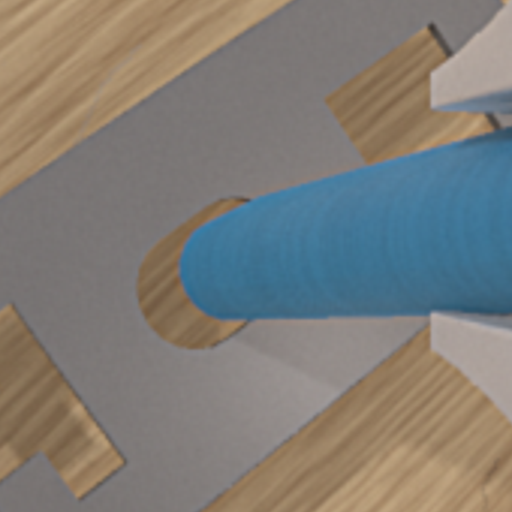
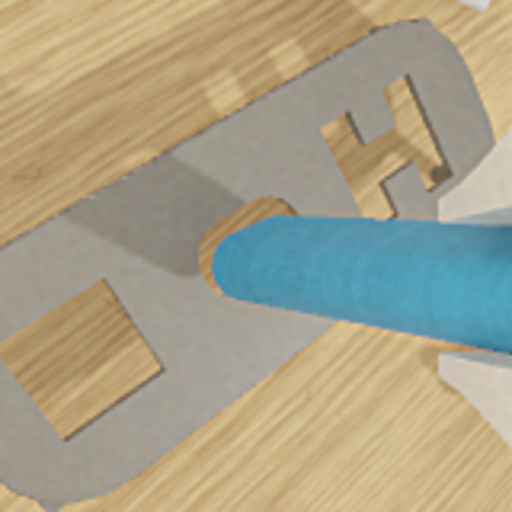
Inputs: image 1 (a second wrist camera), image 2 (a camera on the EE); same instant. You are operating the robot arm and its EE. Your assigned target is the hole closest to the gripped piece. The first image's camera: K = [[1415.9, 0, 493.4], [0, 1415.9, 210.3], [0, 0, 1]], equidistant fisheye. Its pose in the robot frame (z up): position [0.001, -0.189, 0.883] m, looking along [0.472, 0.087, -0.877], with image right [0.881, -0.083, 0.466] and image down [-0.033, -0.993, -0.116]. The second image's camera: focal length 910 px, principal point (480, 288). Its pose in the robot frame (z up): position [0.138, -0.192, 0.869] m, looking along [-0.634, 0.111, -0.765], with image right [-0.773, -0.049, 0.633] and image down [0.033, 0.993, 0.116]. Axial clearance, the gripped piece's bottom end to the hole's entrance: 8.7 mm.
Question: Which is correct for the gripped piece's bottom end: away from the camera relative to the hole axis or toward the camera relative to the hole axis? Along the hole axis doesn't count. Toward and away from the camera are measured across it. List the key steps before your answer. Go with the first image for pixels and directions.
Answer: The first image: leading end at (252, 256), hole at (216, 272)
The second image: leading end at (260, 257), hole at (252, 246)
Let g be the gap along the axis, d the offset away from the first image's camera, and s the offset downward in the first image
s ≈ -0.9 mm
In the first image it looks 5.1 mm out along the axis: 0.3 g + 0.96 d + 0.01 s = 5.1
In the second image it looks 1.8 mm out along the axis: 0.44 g - 0.84 d - 0.33 s = 1.8
Solving: g = 8.5 mm, d = 2.7 mm
=> away

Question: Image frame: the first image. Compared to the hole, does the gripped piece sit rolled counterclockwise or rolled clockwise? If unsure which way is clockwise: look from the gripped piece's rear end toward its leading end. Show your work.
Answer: Across its leading end, its midline runs from (233, 214) to (272, 297)
Matched to the hole, that would run from (226, 218) to (278, 294)
So it's rolled about 9° clockwise
=> clockwise

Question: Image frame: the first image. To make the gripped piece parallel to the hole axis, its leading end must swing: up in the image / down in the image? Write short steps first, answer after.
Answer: Leading end at (252, 256)
50 mm back along its center line: (407, 231)
If it were straight, that would be at (410, 212)
The difference has a component of 18.3 px down in the image
At about 10.18 px/mm, that's 18.3 / 10.18 = 1.8 mm
Its rear end leans asin(1.8 / 50) = 2° that way, so its leading end points up in the image
=> down

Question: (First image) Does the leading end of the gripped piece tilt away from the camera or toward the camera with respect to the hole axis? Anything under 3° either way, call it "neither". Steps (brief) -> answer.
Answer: If it were straight, the gripped piece would be seen about 19° from end-on
It's seen about 18° from end-on
Its rear end leans 19 - 18 = 1° toward the camera, so its leading end points away from the camera
=> neither
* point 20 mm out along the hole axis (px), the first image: (263, 260)
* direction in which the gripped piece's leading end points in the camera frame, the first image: [-0.46, 0.08, 0.88]
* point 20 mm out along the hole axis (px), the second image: (300, 255)
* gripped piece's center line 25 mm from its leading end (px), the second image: (327, 264)
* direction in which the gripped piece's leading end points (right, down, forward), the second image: [-0.64, -0.08, 0.76]
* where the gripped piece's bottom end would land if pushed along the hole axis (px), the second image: (241, 253)
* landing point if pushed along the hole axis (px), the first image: (233, 261)
